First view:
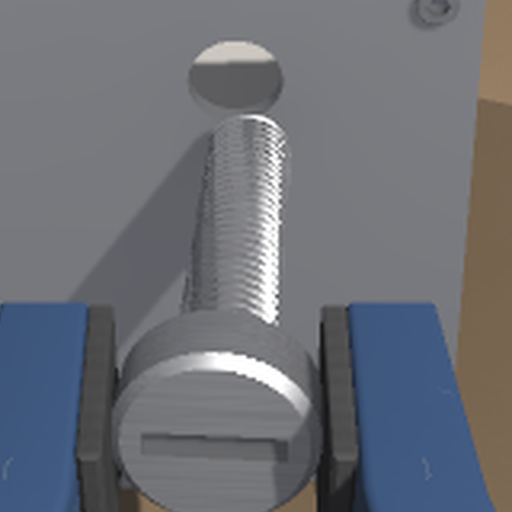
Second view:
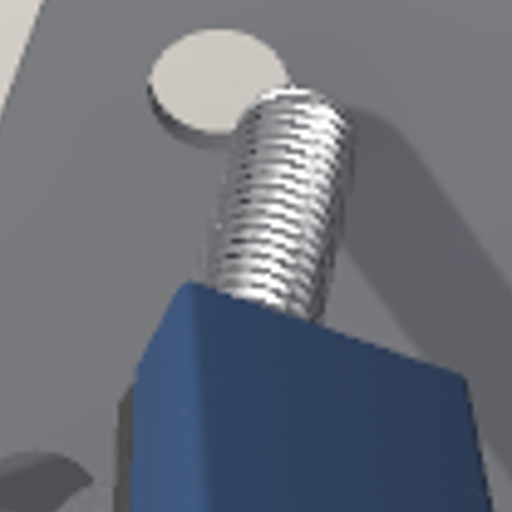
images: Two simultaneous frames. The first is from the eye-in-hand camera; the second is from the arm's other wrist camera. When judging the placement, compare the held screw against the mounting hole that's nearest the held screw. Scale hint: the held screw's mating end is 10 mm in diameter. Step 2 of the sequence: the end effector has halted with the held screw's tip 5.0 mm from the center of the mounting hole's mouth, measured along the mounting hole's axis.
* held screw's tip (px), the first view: [249, 149]
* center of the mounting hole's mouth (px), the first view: [235, 82]
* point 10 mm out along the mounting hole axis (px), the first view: [235, 132]
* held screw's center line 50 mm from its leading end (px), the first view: [220, 398]
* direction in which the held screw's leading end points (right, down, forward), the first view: [0.07, -0.58, 0.81]
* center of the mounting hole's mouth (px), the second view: [218, 91]
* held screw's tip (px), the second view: [298, 137]
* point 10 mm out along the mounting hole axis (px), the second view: [219, 165]
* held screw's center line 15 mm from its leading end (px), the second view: [269, 252]
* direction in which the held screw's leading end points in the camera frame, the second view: [0.17, -0.69, 0.70]
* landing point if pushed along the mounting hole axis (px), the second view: [296, 101]
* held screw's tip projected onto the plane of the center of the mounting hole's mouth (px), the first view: [249, 125]

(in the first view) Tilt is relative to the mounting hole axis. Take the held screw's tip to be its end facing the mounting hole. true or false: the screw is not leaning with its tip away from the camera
false

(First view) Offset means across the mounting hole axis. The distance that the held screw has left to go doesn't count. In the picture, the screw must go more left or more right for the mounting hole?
More left

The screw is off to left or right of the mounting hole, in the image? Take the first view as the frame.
Right

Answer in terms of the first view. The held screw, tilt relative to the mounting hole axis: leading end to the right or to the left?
right

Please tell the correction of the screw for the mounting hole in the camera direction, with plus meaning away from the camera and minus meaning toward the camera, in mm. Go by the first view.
-6.1 mm

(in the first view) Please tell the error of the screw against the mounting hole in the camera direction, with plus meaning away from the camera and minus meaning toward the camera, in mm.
+6.1 mm

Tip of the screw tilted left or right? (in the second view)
Right

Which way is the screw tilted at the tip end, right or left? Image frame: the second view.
Right
